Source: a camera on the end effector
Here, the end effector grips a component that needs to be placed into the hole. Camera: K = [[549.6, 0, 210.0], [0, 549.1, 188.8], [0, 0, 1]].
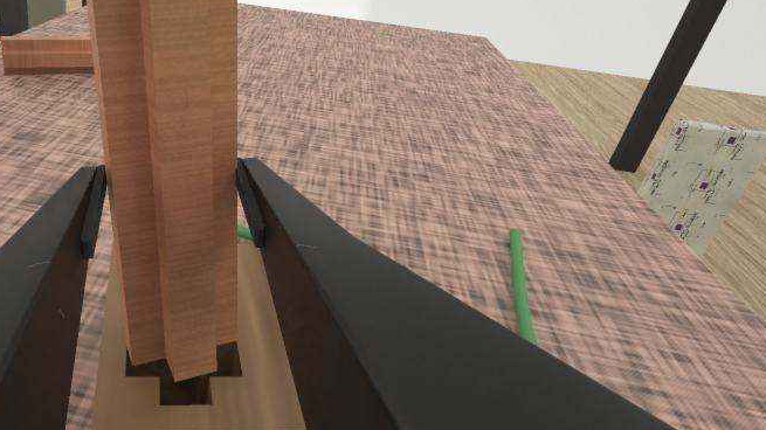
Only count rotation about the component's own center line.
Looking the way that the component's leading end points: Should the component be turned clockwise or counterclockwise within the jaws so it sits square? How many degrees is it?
13° clockwise
